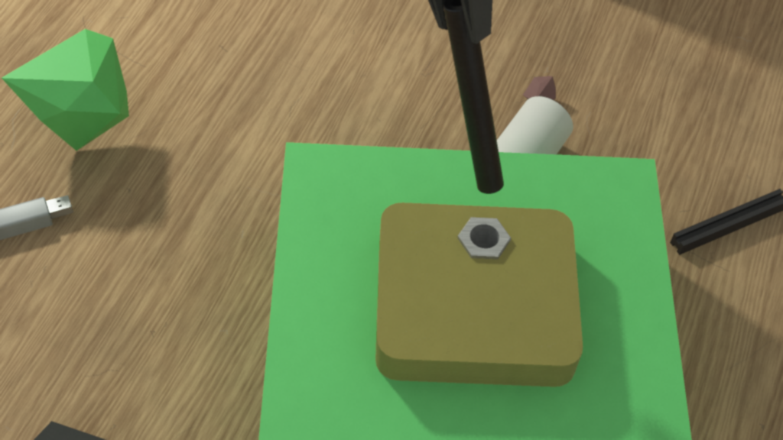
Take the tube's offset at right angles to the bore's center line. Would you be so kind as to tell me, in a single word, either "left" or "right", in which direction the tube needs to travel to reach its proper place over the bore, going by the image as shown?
right
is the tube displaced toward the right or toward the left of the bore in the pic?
toward the left
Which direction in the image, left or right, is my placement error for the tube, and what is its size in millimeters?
Left, 1.7 mm
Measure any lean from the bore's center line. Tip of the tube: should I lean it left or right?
Left.
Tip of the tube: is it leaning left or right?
Right.
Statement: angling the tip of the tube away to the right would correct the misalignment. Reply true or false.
false
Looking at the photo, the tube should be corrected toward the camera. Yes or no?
No
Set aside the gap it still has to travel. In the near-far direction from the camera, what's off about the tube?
It's too near the camera.
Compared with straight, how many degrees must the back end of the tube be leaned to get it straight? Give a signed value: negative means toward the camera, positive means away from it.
-11°
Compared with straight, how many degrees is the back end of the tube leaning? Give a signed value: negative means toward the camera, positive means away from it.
+11°
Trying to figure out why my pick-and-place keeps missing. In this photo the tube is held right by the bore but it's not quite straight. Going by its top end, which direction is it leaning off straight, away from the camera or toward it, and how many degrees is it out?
Away from the camera, 11°
